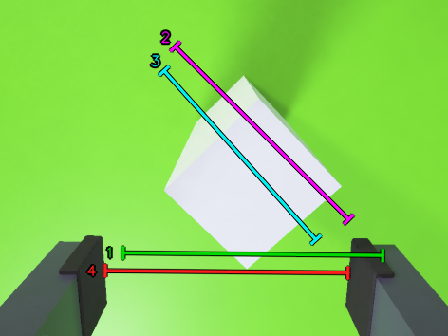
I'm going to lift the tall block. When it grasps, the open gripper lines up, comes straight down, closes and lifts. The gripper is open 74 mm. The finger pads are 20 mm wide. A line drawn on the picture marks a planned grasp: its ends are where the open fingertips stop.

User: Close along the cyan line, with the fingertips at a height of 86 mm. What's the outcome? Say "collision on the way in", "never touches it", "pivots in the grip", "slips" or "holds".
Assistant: holds
